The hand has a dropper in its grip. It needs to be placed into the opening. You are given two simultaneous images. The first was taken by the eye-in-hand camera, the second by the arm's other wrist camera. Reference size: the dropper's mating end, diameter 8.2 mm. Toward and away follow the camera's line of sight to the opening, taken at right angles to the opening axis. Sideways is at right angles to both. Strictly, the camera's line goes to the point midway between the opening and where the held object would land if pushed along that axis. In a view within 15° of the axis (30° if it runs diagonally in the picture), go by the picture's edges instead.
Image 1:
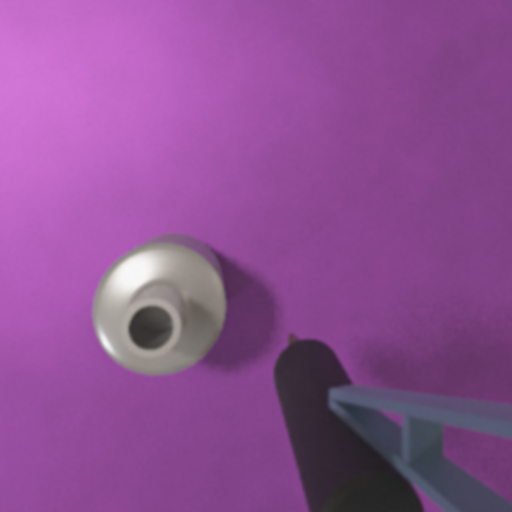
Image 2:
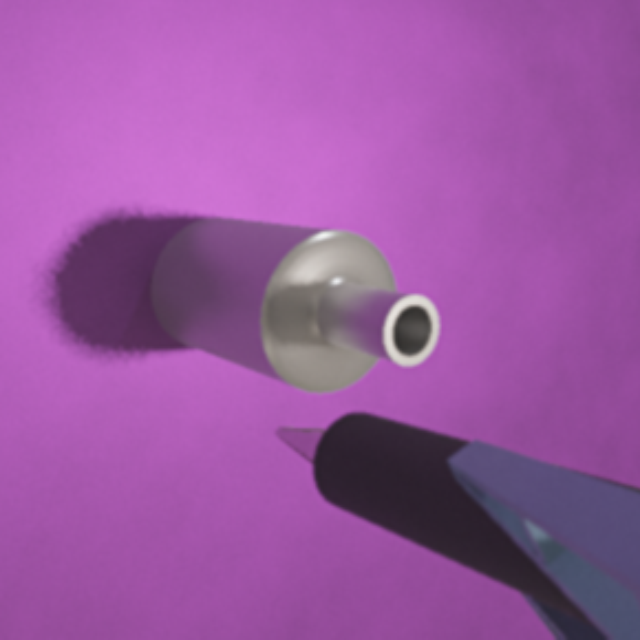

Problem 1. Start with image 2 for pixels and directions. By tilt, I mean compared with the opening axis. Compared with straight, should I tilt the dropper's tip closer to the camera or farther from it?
Closer to the camera.
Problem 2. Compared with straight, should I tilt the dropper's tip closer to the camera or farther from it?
Closer to the camera.
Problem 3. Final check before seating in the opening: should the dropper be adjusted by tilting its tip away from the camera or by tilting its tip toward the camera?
It should be adjusted by tilting its tip 5° toward the camera.
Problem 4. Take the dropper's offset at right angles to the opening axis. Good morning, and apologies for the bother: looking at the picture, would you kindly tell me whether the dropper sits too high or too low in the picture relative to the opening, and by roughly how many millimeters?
Too low, by 25 mm
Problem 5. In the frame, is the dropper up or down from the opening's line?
It's down from the line in the frame.
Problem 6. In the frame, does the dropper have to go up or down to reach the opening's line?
It has to go up in the frame.
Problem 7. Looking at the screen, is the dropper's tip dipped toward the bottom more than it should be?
Yes
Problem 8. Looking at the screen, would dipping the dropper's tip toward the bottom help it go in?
No
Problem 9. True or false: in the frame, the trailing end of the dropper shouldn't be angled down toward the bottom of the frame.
False
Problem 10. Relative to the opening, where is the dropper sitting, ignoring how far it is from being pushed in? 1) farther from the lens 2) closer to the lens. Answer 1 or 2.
2
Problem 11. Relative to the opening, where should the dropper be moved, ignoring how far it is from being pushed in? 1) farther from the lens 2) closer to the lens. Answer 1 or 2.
1
